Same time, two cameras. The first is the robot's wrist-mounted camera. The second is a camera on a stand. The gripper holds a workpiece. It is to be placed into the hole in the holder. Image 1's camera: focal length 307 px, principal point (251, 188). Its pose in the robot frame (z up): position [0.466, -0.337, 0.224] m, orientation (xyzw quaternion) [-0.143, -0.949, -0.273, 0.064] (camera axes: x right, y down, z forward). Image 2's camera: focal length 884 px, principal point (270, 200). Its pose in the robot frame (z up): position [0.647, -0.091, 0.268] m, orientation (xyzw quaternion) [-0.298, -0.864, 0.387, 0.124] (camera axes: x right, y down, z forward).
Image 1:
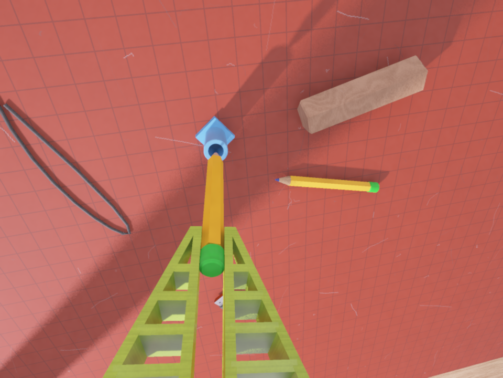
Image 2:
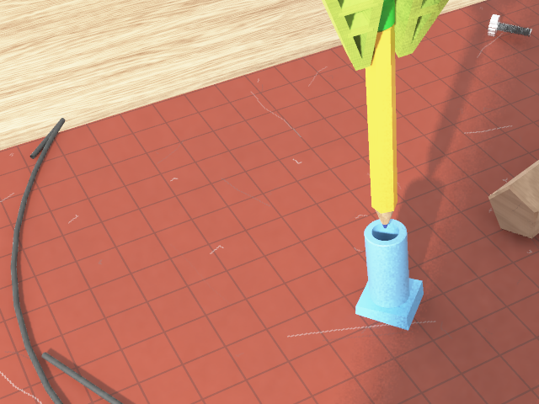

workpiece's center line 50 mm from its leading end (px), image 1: (214, 194)
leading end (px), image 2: (385, 227)
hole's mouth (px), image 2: (385, 231)
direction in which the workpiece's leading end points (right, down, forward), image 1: [-0.08, -0.53, 0.84]
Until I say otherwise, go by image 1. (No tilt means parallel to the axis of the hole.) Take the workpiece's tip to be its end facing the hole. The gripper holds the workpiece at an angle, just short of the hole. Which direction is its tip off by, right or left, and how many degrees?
Right, 1.7 degrees
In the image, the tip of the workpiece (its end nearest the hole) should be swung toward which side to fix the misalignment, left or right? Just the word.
left
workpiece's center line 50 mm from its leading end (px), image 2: (382, 126)
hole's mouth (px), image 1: (215, 151)
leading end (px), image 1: (215, 152)
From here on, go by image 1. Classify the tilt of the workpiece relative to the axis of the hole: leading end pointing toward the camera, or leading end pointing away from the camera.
toward
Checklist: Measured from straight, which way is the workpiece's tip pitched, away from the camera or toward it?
The tip is pitched 6.8° toward the camera.
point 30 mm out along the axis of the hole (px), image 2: (381, 167)
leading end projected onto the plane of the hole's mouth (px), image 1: (215, 151)
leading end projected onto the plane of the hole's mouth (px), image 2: (385, 232)
